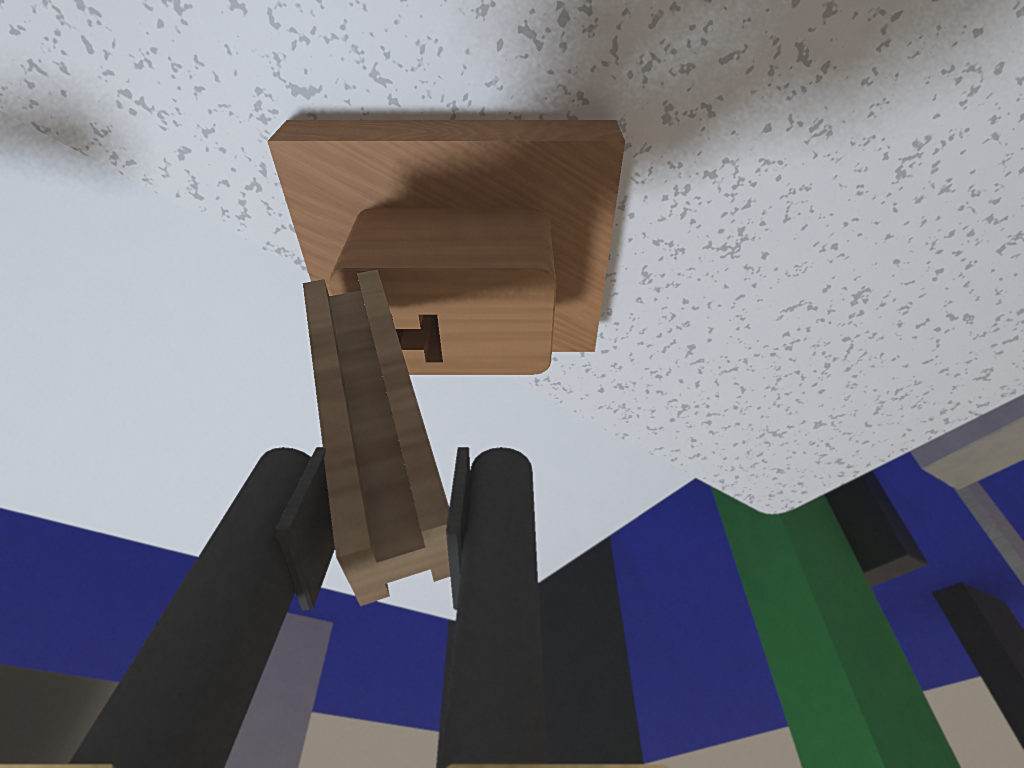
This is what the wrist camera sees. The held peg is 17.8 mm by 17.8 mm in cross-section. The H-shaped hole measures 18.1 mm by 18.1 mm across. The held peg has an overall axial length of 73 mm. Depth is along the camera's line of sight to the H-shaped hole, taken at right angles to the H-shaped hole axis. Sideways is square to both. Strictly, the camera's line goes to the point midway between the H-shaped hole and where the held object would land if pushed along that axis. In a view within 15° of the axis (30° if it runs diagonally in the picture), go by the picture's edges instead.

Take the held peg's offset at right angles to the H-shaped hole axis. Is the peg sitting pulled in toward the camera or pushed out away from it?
Pulled in toward the camera, 13.6 mm.
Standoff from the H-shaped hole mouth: 1.01 cm
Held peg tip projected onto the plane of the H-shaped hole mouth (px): (357, 283)
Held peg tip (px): (348, 305)
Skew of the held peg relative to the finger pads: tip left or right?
Left
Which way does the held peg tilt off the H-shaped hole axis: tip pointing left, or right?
Left
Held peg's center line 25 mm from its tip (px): (362, 370)
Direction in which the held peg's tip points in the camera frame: [-0.33, -0.68, 0.66]
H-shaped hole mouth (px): (409, 339)
